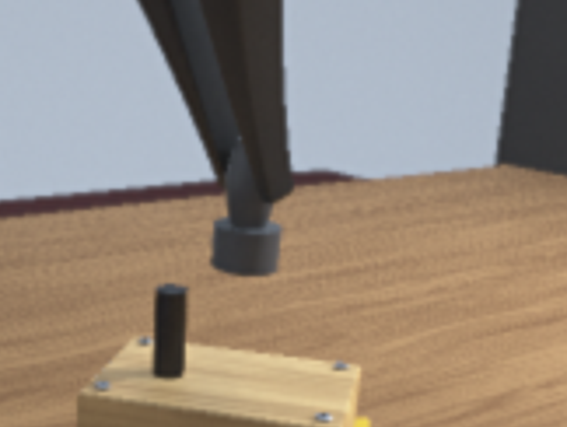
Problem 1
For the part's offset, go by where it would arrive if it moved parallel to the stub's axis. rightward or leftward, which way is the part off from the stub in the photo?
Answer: rightward
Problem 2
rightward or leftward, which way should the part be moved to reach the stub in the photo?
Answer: leftward
